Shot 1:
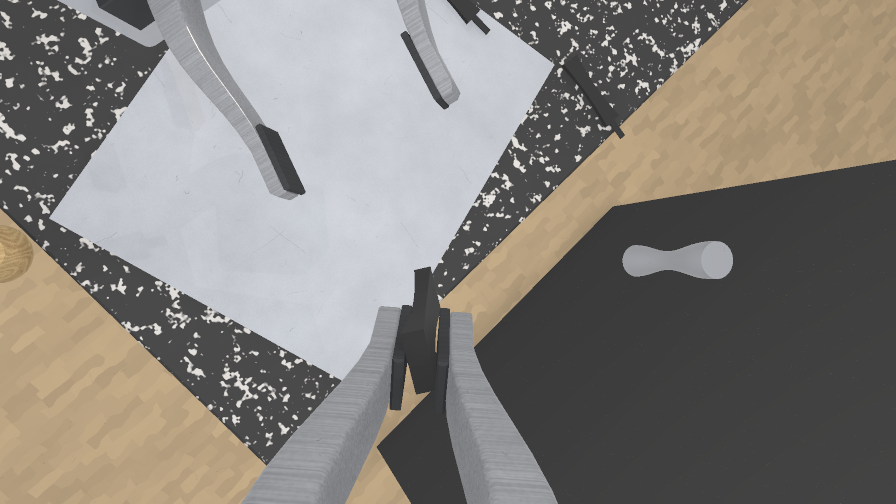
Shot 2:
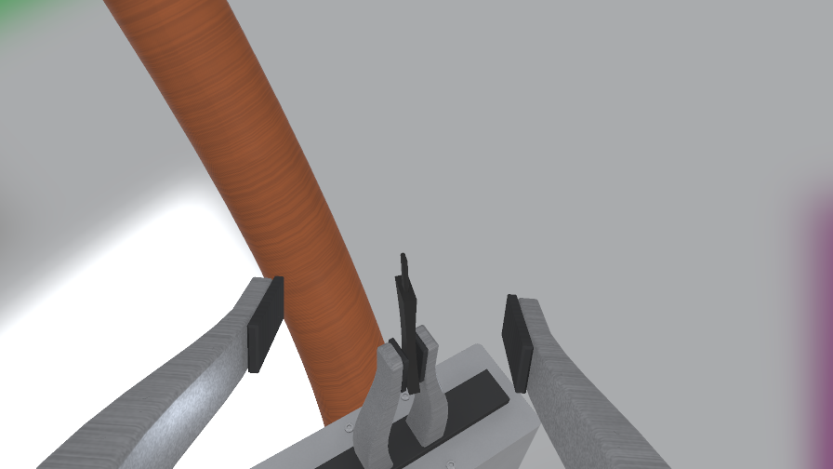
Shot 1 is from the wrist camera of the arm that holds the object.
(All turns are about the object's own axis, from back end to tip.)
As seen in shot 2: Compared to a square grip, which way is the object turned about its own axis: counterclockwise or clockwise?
Clockwise
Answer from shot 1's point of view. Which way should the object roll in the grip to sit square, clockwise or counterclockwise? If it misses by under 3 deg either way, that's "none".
Clockwise
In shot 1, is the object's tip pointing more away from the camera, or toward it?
Away
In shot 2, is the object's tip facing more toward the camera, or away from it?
Toward
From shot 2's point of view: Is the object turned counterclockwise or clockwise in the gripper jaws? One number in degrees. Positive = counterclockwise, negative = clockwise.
-18
